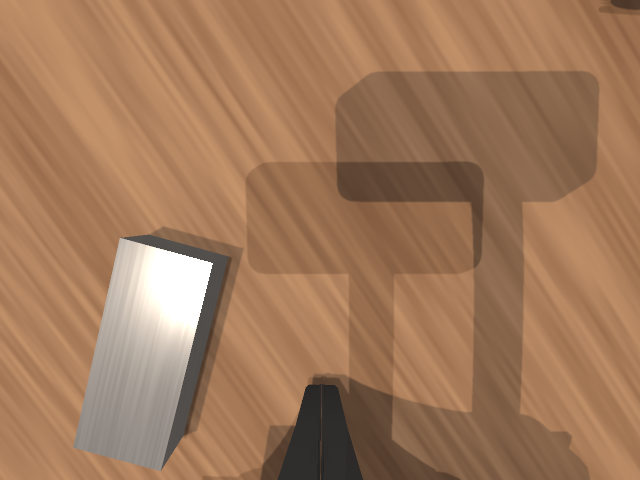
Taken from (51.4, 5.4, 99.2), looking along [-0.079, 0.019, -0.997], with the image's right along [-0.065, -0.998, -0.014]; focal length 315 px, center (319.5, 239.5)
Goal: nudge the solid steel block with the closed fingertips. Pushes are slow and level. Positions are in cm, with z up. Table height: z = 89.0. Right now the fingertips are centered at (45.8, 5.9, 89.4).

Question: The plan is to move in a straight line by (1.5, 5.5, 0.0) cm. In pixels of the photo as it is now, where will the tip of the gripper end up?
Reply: (150, 353)

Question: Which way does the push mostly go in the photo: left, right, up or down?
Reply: left

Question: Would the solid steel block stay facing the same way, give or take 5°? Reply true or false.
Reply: false

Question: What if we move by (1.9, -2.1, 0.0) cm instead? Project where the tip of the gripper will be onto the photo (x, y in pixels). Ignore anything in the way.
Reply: (382, 327)

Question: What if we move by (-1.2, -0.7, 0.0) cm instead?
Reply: (346, 424)
